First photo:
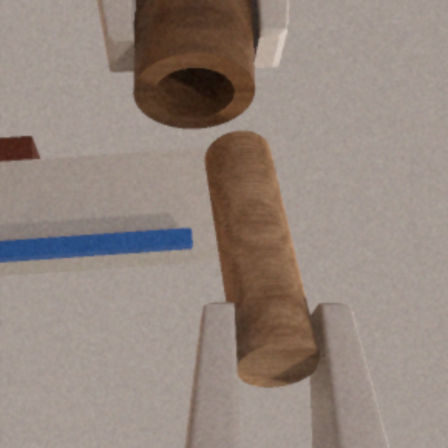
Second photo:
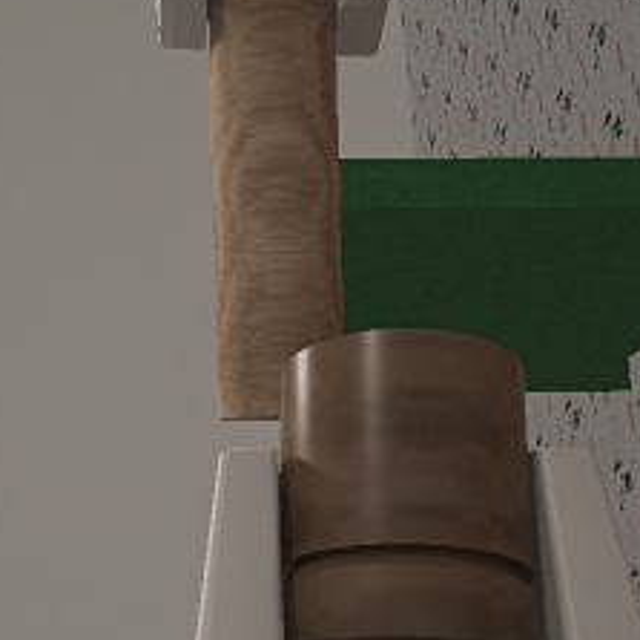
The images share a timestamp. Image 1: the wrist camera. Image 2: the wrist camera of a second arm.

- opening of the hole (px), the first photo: (194,94)
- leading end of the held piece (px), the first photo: (237,157)
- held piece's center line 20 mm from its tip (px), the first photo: (251,229)
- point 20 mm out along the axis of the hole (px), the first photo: (195,194)
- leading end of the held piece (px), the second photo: (281,418)
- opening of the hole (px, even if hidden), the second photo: (400,379)
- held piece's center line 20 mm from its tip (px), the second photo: (276,228)
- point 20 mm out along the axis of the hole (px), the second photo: (398,187)
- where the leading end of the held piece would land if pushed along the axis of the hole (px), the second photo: (281,439)
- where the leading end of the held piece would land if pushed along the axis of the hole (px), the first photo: (237,147)
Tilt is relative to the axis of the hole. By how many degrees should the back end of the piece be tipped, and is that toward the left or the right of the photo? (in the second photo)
2°, toward the right.
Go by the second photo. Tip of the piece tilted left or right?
Right
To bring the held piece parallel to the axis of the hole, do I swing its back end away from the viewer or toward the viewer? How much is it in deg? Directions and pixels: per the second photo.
19° away
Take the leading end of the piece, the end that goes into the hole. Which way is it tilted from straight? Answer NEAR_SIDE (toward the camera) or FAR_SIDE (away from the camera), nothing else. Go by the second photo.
FAR_SIDE
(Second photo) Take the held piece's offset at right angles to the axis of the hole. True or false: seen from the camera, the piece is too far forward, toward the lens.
False
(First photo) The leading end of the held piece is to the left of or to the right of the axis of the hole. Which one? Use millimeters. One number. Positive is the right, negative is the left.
8.0
